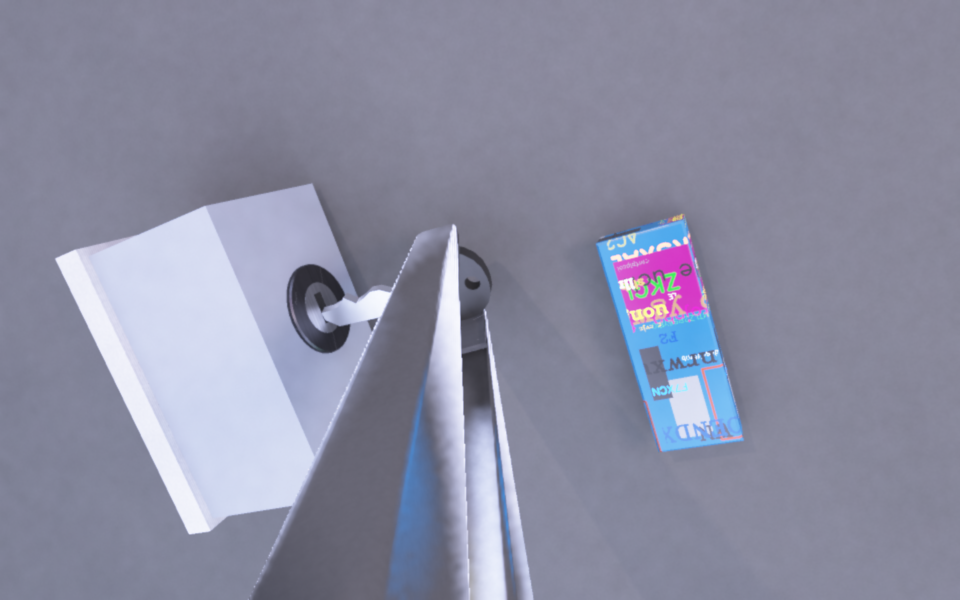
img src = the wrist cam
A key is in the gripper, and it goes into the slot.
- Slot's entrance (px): [322, 307]
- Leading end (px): [325, 313]
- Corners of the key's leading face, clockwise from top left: [324, 307], [328, 314], [325, 320], [321, 313]
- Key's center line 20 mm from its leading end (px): [392, 298]
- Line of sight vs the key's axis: 60 degrees
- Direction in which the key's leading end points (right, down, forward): [-0.94, 0.21, 0.27]
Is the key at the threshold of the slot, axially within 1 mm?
Yes
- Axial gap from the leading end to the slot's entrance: 0.3 mm
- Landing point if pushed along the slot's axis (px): [324, 313]
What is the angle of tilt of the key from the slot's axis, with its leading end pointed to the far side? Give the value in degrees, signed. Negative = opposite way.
-7
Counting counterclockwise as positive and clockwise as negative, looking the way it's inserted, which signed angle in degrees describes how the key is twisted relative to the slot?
19°
